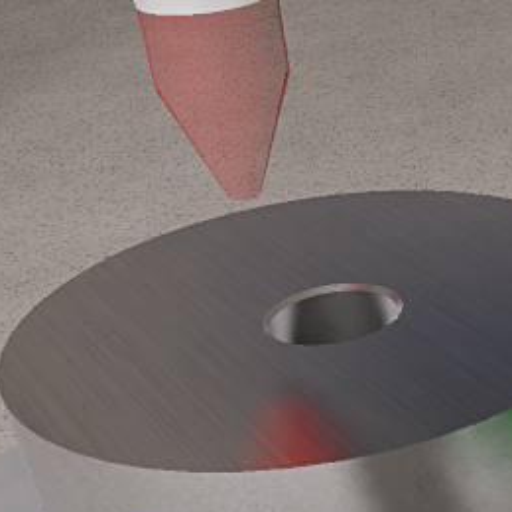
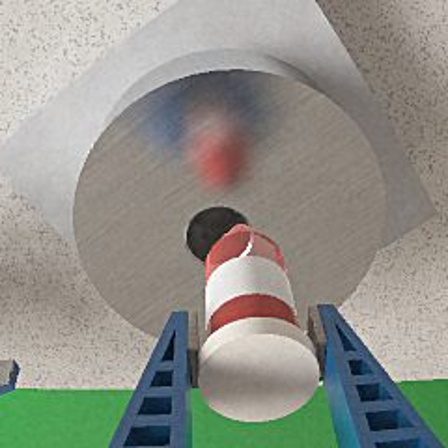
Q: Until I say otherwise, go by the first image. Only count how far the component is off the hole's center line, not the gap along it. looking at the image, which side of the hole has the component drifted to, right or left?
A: left

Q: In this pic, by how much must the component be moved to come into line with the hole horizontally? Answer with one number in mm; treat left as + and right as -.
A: -13 mm

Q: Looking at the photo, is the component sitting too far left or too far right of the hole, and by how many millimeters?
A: Too far left, 13 mm

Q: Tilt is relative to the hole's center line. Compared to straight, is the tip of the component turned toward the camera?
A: No

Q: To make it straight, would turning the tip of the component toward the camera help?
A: Yes

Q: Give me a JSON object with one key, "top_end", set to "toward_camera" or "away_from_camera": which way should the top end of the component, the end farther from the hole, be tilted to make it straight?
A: {"top_end": "away_from_camera"}

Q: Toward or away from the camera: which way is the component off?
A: Away from the camera
